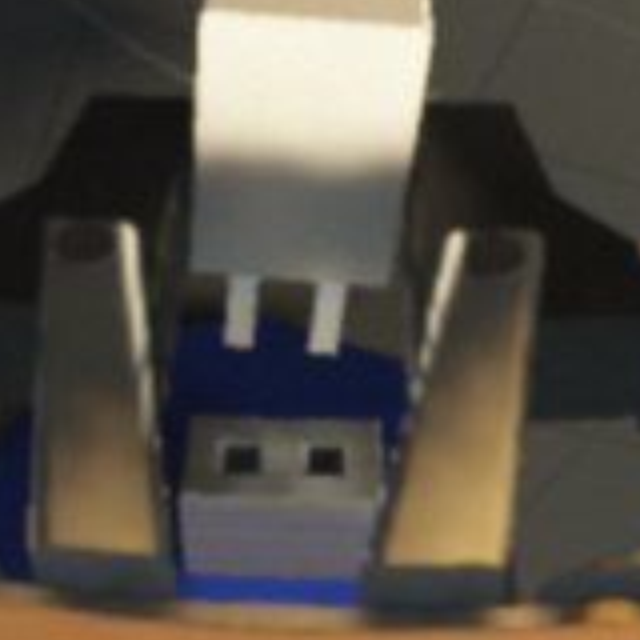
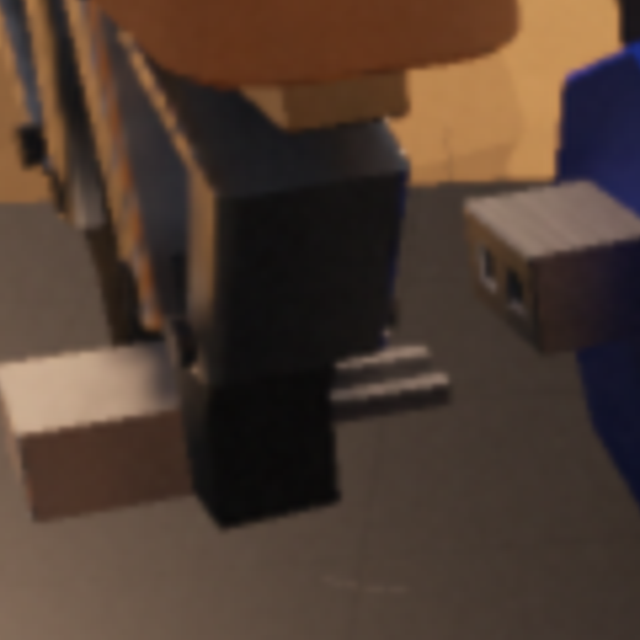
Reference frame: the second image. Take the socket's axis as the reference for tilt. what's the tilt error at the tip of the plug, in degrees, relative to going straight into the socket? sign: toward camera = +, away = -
+4°
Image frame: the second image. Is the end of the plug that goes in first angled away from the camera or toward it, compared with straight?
toward
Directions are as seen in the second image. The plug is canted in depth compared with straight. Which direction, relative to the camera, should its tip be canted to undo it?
Away from the camera
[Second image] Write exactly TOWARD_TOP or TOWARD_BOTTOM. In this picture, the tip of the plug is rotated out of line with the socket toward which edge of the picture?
TOWARD_BOTTOM
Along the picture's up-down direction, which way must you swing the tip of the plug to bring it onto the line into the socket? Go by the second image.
Upward
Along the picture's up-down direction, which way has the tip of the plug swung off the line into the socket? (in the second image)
Downward
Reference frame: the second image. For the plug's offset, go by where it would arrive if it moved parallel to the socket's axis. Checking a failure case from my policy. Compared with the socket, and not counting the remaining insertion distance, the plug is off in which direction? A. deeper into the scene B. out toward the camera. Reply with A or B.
A
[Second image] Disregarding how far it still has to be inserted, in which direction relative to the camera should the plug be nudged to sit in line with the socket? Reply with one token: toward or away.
toward
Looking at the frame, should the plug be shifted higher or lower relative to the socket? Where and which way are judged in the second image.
Higher
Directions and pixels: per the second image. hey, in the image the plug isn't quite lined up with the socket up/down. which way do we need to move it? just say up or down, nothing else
up
